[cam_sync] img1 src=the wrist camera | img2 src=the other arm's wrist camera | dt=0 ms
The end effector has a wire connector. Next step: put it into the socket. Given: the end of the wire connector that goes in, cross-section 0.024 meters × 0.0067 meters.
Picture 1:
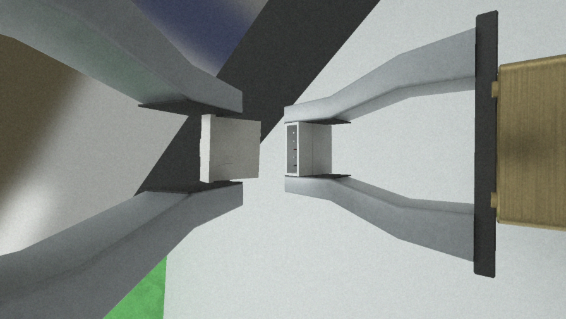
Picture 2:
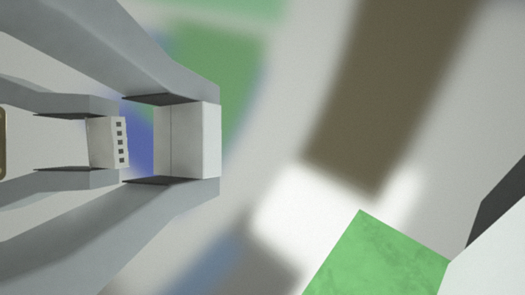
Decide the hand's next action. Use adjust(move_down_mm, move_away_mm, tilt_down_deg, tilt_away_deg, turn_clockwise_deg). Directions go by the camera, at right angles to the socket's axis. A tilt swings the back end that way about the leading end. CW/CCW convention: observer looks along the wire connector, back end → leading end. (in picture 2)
adjust(-0.1, 3.8, 0, 0, -5)

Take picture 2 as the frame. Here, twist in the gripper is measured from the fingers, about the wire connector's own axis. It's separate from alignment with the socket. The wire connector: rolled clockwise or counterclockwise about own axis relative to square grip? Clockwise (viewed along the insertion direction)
clockwise

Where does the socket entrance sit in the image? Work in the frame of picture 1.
(291, 149)

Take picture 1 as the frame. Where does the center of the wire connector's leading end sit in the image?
(255, 149)

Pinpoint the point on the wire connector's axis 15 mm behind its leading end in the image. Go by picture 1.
(225, 148)

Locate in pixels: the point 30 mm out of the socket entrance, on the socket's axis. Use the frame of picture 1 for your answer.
(242, 148)

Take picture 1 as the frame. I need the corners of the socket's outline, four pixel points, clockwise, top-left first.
(286, 125), (296, 124), (297, 173), (286, 172)

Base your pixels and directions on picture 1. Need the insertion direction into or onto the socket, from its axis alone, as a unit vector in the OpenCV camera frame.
[0.73, -0.02, 0.68]

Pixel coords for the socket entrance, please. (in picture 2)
(163, 141)

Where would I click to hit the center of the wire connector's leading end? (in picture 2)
(120, 142)

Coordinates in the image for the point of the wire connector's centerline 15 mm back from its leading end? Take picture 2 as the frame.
(103, 142)

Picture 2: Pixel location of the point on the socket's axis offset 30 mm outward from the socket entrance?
(123, 141)

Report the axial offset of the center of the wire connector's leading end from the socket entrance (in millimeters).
25.9

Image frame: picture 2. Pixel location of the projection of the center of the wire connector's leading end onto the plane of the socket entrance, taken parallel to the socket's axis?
(155, 141)

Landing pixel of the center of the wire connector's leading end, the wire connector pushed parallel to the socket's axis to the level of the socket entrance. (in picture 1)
(297, 149)
